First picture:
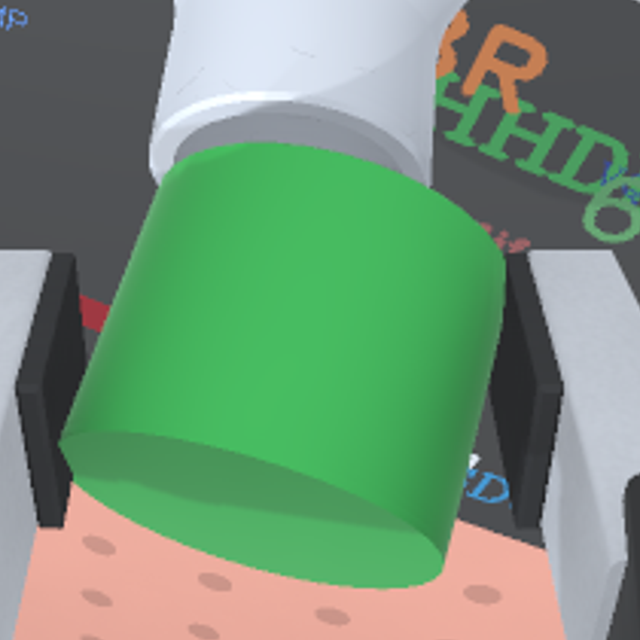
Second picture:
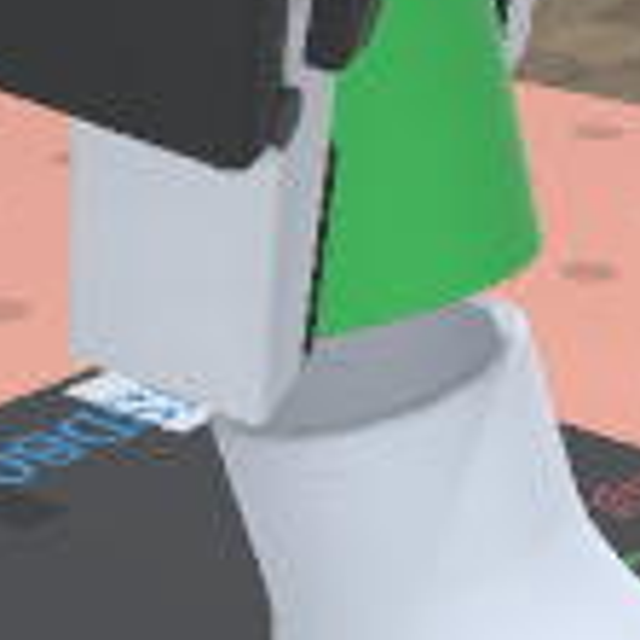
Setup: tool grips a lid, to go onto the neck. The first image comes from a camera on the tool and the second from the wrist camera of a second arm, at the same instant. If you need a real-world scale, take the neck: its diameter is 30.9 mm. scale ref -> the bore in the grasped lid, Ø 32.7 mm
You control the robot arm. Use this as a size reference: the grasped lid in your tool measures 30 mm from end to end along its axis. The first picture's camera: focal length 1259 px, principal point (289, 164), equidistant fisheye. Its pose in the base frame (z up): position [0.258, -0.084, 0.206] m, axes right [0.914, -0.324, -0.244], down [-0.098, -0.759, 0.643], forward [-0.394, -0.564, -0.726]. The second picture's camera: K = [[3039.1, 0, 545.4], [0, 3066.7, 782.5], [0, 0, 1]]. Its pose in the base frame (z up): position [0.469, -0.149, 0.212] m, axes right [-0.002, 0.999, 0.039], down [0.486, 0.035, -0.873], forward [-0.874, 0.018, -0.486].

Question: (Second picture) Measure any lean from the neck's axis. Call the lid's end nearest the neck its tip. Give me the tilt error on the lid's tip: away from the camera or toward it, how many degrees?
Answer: Toward the camera, 8.7°
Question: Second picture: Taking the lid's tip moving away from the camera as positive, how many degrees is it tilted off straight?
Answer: -8.7°
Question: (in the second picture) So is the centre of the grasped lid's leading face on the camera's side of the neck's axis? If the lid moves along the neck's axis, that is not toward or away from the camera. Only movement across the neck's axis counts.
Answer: Yes
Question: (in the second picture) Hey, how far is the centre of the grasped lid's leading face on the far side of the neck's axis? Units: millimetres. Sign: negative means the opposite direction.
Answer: -6.2
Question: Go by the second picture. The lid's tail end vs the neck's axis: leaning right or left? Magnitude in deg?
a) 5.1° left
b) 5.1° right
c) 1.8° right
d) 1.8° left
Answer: b
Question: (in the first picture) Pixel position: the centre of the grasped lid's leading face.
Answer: (330, 249)
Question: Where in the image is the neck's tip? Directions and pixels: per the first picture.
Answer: (288, 180)
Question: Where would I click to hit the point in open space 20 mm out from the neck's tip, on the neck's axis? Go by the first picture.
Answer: (267, 348)
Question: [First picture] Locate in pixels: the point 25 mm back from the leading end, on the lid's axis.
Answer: (260, 474)
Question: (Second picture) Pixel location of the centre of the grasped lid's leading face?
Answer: (338, 289)
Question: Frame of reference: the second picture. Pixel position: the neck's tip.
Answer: (365, 361)
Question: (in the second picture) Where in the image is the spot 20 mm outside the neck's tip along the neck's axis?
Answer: (300, 159)
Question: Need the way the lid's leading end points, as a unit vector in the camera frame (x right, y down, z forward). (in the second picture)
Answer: [0.20, 0.91, 0.36]
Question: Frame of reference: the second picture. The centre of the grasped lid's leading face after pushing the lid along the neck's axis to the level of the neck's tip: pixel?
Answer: (370, 387)
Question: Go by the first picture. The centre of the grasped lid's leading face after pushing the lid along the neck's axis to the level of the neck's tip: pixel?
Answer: (339, 170)
